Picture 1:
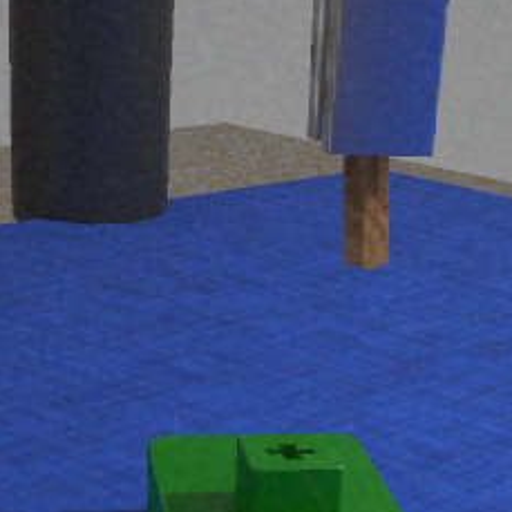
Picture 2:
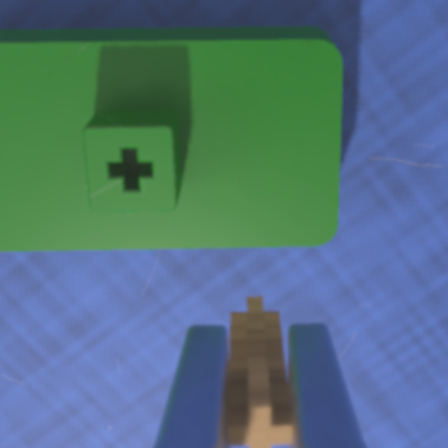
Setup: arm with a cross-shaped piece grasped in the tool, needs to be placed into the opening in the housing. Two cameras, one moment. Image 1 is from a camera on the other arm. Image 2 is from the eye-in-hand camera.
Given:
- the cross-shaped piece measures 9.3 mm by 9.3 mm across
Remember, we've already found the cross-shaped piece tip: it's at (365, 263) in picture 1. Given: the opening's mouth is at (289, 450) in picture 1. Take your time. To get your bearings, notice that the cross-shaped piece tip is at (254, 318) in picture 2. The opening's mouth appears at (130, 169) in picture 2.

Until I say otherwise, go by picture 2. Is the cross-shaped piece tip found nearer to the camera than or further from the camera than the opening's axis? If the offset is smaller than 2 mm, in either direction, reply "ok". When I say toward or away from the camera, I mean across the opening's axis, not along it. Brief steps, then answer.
Picture 2: tip at (254, 318), opening at (130, 169)
Picture 1: tip at (365, 263), opening at (289, 450)
Let g be the gap along the axis, d the offset away from picture 2's camera, and s the offset to the right in picture 2
s ≈ 29.9 mm
In picture 2 it looks 16.1 mm out along the axis: 0.33 g + 0.91 d - 0.24 s = 16.1
In picture 1 it looks 41.2 mm out along the axis: 0.93 g + 0.36 s = 41.2
Solving: g = 32.7 mm, d = 13.7 mm
=> Further

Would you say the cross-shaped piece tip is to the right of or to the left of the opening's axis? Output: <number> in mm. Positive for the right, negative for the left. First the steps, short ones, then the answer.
Tip at (254, 318), opening at (130, 169)
Gap along the axis ≈ 32.6 mm
Pushed straight in, it lands at (253, 251)
Its miss has a component of 135.5 px to the right
Scale that way ≈ 4.54 px/mm
Offset = 135.5 / 4.54 = 29.8 mm
=> +29.8

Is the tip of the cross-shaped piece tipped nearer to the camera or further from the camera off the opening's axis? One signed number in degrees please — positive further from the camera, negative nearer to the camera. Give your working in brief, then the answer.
If it were straight, the cross-shaped piece would be seen about 28° from end-on
It's seen about 24° from end-on
Its back end leans 28 - 24 = 4° nearer to the camera, so its tip points further from the camera
=> +4

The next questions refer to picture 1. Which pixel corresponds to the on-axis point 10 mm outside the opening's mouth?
(292, 404)

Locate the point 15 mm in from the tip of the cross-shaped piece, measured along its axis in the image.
(365, 194)

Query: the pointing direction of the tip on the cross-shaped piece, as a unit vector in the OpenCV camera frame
[0.00, 0.93, 0.37]

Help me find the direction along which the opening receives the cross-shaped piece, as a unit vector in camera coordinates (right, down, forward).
[-0.06, 0.93, 0.37]

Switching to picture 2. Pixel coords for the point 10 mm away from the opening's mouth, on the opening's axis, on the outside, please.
(123, 184)

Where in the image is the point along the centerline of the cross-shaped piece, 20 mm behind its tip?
(257, 367)

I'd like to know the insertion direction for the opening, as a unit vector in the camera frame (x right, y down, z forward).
[-0.02, -0.39, 0.92]

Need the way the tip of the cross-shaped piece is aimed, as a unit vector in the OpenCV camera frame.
[-0.03, -0.33, 0.94]

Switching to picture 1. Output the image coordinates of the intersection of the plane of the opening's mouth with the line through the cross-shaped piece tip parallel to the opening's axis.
(355, 405)
